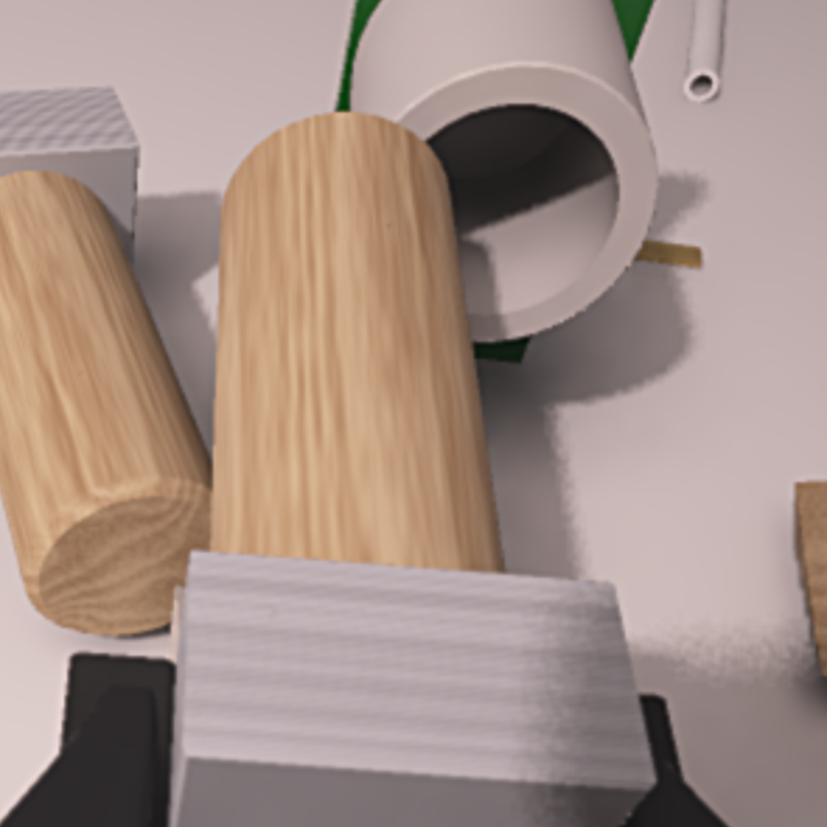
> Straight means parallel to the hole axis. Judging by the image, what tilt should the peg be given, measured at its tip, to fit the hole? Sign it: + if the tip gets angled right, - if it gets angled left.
3°
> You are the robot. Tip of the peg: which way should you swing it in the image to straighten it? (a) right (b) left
a
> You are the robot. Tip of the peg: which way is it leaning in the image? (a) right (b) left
b
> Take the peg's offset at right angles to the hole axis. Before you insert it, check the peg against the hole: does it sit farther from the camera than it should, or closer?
Closer
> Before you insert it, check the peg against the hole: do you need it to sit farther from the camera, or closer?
Farther
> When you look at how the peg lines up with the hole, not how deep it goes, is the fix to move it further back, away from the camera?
Yes
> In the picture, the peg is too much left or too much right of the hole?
Too much left
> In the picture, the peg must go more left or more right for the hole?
More right
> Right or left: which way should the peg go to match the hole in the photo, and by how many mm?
Right, 22.7 mm
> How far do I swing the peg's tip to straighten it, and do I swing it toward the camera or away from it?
5°, away from the camera
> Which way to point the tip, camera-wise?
Away from the camera.
